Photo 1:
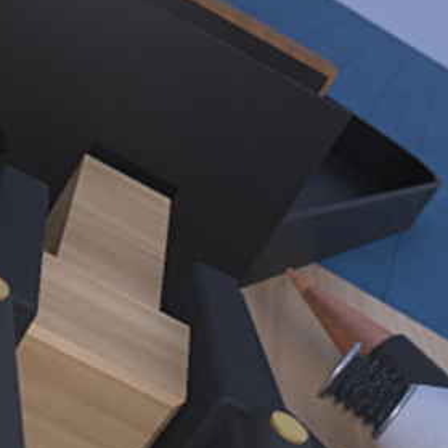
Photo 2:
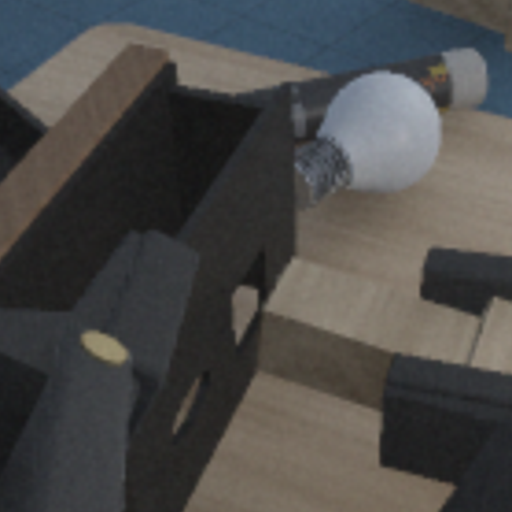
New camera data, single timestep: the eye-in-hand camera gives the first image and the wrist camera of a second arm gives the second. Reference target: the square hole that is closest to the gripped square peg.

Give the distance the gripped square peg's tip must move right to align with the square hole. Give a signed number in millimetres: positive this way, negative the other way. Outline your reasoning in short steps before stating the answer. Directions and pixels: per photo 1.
Tip at (105, 210), square hole at (112, 204)
Gap along the axis ≈ 4.4 mm
Pushed straight in, it lands at (106, 201)
Its miss has a component of 6.6 px left
Scale that way ≈ 5.81 px/mm
Offset = 6.6 / 5.81 = 1.1 mm
So: 1.1

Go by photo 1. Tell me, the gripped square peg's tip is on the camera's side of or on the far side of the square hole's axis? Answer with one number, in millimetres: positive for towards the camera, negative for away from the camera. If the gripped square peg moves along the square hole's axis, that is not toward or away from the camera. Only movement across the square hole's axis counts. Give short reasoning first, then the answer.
Photo 1: tip at (105, 210), square hole at (112, 204)
Photo 2: tip at (269, 312), square hole at (250, 303)
Let g be the gap along the axis, d the offset away from photo 1's camera, and s the offset to the right in photo 1
s ≈ -1.1 mm
In photo 1 it looks 1.1 mm out along the axis: 0.36 g + 0.93 d + 0.01 s = 1.1
In photo 2 it looks 4.0 mm out along the axis: 0.95 g + 0.28 d + 0.11 s = 4.0
Solving: g = 4.5 mm, d = -0.5 mm
So: 0.5

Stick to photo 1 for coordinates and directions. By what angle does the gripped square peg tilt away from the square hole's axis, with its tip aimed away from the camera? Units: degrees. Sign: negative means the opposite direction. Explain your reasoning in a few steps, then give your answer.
Tip at (105, 210)
50 mm back along its center line: (66, 393)
If it were straight, that would be at (92, 358)
The difference has a component of 39.3 px away from the camera
At about 6.85 px/mm, that's 39.3 / 6.85 = 5.7 mm
Its back end leans asin(5.7 / 50) = 7° that way, so its tip points towards the camera
So: -7
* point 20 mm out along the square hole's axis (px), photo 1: (109, 251)
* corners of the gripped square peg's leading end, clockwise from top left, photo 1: (88, 159), (162, 198), (121, 259), (50, 222)
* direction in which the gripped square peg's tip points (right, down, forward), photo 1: [0.11, -0.51, 0.86]
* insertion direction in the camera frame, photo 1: [0.05, -0.41, 0.91]
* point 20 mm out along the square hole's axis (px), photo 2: (348, 325)
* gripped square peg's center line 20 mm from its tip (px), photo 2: (367, 344)
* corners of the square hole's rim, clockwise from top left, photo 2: (263, 243), (267, 308), (237, 362), (232, 297)
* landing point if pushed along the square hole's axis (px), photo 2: (248, 307)

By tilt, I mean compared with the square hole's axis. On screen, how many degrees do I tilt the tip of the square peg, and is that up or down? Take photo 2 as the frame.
6°, down

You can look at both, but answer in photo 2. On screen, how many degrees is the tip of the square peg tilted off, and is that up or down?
6°, up
